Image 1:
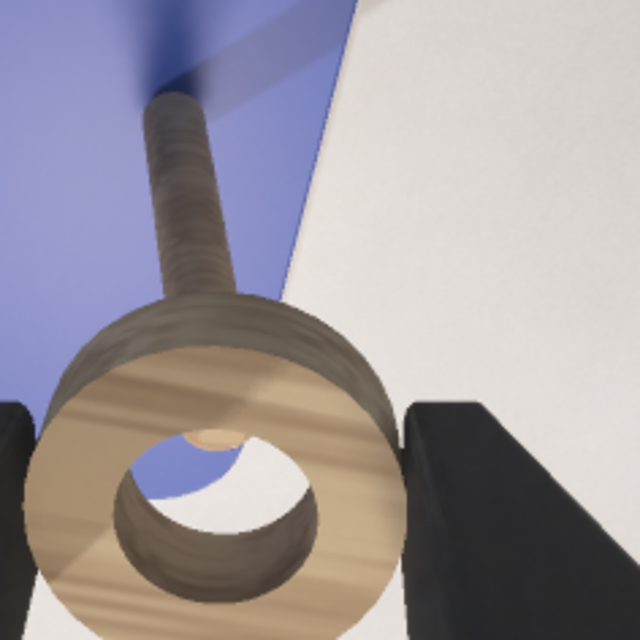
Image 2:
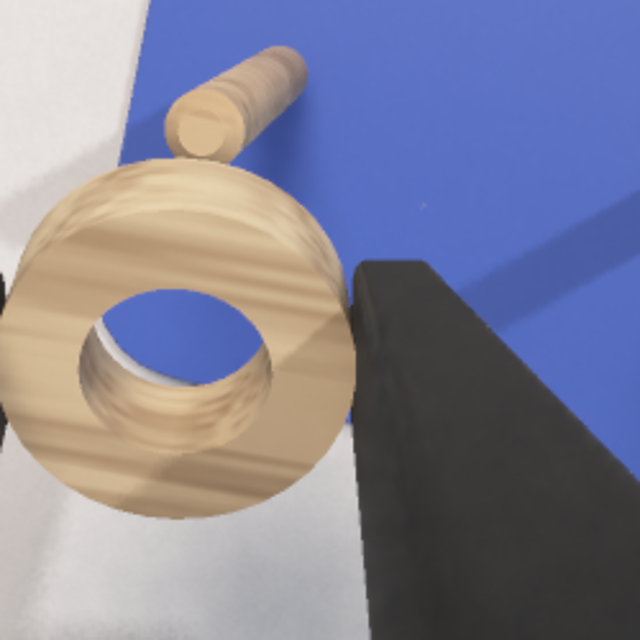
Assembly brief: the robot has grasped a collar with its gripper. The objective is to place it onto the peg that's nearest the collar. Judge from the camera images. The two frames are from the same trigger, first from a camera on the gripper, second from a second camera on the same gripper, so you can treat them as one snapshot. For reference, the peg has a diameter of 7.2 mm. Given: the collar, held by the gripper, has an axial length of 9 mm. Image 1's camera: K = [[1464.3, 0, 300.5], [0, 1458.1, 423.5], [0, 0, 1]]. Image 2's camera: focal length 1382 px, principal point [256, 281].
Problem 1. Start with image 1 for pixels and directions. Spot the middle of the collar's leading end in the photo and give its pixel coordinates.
[222, 453]
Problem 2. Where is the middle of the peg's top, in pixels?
[222, 432]
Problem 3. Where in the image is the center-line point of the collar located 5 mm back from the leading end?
[219, 487]
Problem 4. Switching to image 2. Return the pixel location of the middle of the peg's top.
[201, 132]
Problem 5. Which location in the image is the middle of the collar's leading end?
[181, 311]
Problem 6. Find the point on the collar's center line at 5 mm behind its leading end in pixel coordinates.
[178, 343]
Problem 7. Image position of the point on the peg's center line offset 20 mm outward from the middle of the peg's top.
[152, 169]
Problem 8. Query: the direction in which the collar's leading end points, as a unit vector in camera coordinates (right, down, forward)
[0.00, -0.47, 0.88]
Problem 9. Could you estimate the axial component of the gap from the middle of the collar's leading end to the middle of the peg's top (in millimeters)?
15.5
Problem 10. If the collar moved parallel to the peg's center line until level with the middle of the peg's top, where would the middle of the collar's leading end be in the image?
[215, 266]
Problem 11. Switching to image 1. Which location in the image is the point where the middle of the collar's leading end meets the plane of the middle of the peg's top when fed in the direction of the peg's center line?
[202, 326]
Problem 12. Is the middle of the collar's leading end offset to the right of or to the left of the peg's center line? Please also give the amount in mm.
0.2 mm left
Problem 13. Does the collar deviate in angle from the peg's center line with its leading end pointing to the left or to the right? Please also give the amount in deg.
6.9° right
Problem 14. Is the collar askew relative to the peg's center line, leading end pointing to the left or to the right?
Right
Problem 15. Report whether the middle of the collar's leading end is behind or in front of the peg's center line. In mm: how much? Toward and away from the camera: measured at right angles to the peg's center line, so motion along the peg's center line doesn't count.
12.1 mm in front
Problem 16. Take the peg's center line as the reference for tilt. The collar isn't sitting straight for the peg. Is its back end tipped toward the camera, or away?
Toward
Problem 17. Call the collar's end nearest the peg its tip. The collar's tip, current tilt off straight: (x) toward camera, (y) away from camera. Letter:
y
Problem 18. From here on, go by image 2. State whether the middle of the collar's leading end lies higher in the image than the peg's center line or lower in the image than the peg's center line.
Lower
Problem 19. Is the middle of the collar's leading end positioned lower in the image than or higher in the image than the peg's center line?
Lower
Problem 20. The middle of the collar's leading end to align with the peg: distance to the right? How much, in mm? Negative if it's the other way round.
-1.2
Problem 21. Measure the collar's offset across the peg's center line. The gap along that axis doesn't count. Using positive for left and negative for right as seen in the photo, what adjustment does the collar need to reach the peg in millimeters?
+1.2 mm
